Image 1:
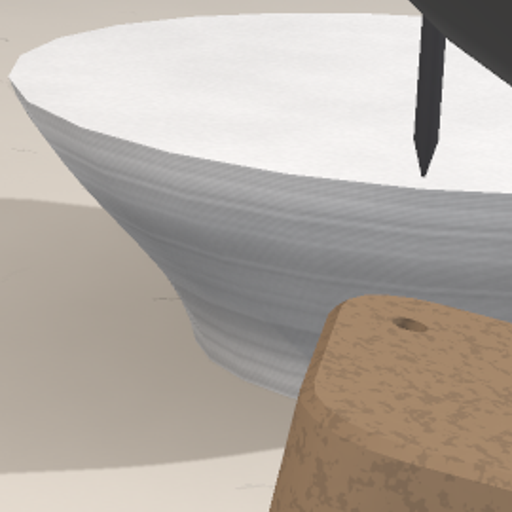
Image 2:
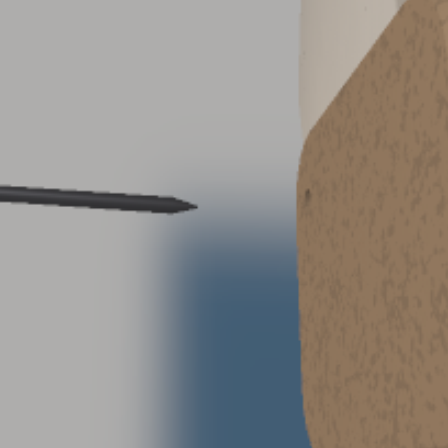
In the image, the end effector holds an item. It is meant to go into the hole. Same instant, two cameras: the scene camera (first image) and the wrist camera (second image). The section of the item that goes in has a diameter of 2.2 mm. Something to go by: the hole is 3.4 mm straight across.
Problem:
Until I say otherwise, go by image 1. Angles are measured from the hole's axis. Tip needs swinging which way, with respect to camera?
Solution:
Away from the camera.
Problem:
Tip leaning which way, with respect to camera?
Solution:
Toward the camera.
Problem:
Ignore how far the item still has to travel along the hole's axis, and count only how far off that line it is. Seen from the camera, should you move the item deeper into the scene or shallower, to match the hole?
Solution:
Deeper
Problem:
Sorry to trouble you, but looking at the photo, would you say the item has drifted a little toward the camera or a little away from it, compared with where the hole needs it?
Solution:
toward
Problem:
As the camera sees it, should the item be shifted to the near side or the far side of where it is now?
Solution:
the far side
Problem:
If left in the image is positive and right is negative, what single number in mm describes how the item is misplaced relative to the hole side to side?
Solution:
+2.1 mm
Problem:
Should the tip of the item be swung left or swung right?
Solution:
It should be swung left.
